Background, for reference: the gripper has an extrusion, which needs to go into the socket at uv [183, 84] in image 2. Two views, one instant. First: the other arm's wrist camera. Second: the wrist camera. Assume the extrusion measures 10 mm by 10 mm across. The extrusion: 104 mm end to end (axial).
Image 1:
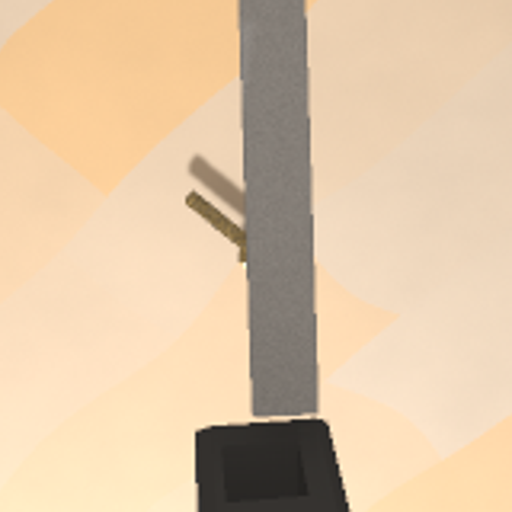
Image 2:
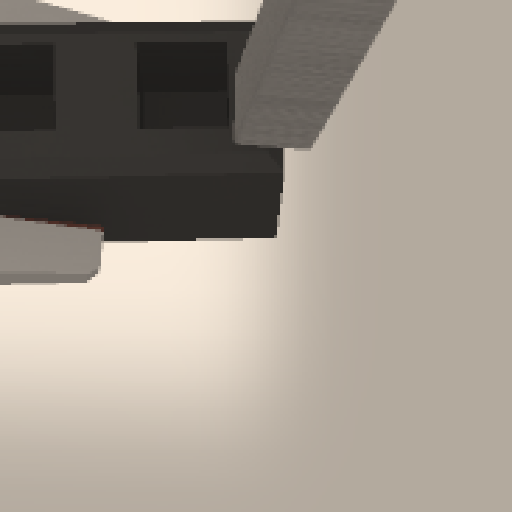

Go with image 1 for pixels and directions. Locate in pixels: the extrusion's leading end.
(284, 398)

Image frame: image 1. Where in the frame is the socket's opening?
(263, 470)

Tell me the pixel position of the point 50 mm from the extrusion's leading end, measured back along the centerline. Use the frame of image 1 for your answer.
(273, 70)

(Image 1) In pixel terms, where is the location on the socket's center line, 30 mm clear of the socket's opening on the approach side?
(260, 270)

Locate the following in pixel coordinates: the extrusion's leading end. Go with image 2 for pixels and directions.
(274, 109)

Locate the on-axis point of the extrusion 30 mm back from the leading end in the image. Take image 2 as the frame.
(315, 21)

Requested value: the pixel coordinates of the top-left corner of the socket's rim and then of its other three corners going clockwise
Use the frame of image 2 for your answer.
(136, 42), (226, 41), (229, 126), (138, 128)

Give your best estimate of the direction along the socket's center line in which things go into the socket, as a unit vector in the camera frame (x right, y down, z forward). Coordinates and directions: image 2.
[-0.13, 0.18, 0.98]

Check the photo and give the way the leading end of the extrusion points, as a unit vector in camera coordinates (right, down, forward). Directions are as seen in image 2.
[-0.25, 0.19, 0.95]

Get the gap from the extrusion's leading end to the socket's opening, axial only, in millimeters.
2.9 mm

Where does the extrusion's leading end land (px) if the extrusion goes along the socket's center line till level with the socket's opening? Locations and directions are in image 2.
(273, 116)

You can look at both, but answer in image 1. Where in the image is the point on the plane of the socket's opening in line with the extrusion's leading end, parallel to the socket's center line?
(284, 415)

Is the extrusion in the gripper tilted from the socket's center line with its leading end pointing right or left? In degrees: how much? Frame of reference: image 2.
left, 7°

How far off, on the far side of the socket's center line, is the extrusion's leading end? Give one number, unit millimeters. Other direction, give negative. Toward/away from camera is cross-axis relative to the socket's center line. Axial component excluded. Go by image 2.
-3.9

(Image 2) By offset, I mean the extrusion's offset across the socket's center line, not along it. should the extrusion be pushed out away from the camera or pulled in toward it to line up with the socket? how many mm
pushed out away from the camera, 3.9 mm

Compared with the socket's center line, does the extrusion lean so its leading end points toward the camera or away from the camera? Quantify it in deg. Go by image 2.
toward, 1°

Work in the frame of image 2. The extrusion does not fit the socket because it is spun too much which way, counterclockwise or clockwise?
clockwise

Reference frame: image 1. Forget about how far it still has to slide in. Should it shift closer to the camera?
Yes

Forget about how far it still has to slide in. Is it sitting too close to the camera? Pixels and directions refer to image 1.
No
